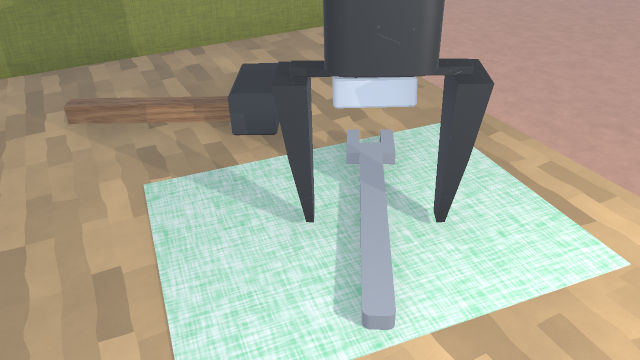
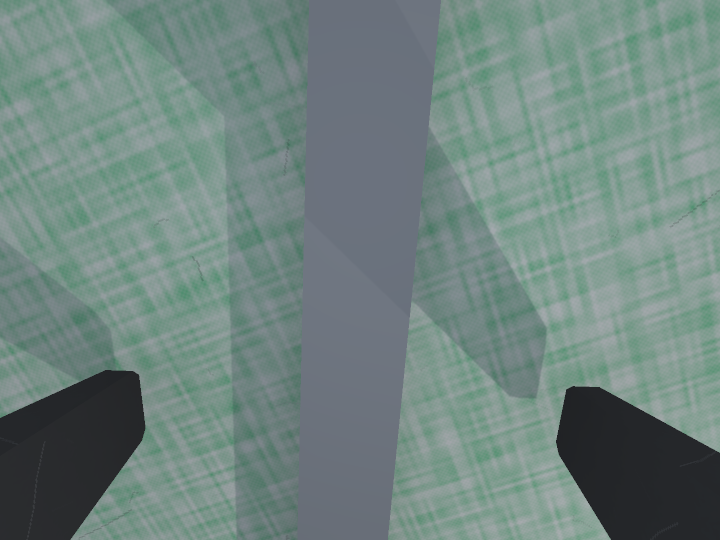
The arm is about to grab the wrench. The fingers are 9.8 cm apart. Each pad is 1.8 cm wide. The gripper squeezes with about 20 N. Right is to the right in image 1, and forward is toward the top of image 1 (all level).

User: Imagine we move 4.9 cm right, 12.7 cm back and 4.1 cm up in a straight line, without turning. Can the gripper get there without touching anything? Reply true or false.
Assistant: true
